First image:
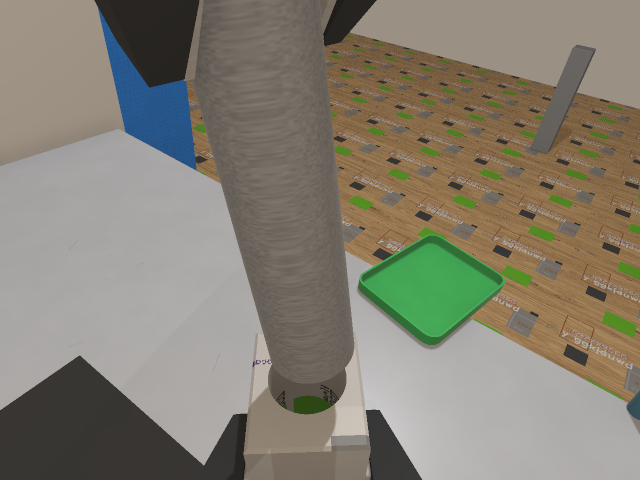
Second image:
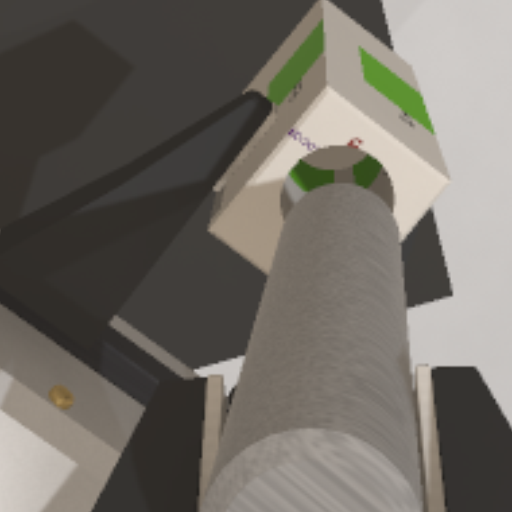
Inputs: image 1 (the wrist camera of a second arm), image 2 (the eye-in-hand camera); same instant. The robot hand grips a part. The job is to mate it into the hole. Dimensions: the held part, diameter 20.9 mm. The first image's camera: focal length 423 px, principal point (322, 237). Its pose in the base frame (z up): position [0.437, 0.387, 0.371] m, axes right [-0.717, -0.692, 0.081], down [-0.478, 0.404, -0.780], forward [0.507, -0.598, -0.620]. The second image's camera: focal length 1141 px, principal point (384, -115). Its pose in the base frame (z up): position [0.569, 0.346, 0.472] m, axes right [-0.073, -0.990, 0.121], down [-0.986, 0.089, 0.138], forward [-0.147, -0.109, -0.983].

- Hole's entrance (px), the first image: (307, 376)
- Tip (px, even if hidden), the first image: (313, 352)
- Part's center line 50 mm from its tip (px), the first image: (278, 171)
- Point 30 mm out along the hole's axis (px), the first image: (306, 301)
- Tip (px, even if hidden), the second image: (340, 240)
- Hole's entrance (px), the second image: (337, 200)
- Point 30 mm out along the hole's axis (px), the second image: (342, 271)
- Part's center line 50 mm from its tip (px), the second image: (329, 348)
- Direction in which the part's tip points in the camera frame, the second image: [-0.01, 0.03, 1.00]
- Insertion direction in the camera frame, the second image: [-0.07, -0.10, 0.99]
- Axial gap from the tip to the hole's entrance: 13.0 mm
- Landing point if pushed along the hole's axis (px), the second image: (338, 211)
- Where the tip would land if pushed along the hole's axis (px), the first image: (312, 381)
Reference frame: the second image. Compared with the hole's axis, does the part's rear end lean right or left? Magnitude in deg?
Left, 3°
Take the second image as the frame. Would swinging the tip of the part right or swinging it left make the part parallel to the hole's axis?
Left
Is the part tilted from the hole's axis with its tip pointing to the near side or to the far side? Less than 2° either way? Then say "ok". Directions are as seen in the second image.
Far side
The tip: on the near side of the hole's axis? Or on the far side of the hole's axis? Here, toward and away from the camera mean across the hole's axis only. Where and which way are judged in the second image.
Far side
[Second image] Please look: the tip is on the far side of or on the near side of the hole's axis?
Far side
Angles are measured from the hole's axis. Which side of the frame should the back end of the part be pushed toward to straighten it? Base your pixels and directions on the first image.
Right
